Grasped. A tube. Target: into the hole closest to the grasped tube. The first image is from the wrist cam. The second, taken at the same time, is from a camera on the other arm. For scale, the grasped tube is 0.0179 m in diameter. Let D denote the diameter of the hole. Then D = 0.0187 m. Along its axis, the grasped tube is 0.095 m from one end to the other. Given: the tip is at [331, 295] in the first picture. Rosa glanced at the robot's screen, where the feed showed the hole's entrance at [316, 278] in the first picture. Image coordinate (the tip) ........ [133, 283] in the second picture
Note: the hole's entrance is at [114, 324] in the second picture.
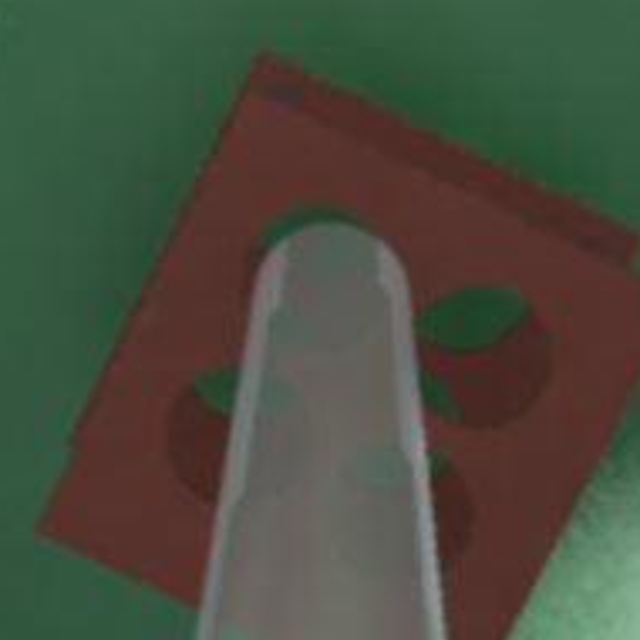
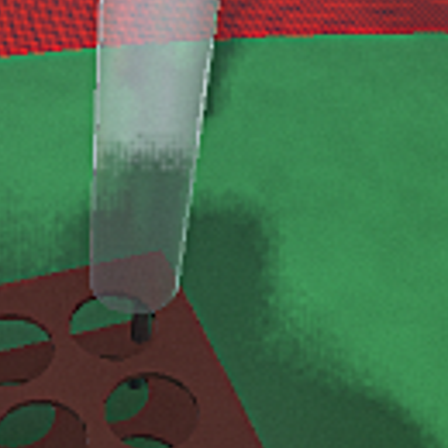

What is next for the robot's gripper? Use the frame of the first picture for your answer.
Shift the tube 2.0 mm left and 2.6 mm farther from the camera. Then guide it straight in.
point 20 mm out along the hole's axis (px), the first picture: [313, 342]
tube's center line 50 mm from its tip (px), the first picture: [324, 515]
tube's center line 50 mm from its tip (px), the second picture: [152, 73]
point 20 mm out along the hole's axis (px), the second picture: [119, 258]
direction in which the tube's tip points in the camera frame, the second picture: [-0.05, 0.63, 0.77]
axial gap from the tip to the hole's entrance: 12.7 mm
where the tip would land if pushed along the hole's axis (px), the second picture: [129, 323]
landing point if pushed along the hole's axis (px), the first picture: [332, 258]

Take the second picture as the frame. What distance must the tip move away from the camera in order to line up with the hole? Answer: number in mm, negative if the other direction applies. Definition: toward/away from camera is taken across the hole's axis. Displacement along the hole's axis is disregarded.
-0.6
